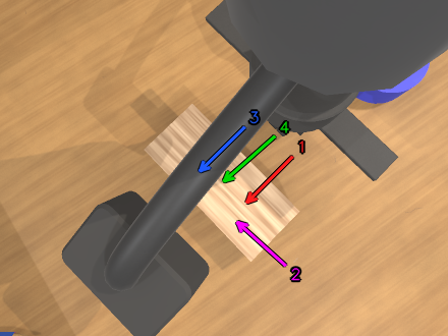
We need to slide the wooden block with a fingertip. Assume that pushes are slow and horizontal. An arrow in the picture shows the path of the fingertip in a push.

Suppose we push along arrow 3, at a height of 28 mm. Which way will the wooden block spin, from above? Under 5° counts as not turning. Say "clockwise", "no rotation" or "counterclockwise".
counterclockwise
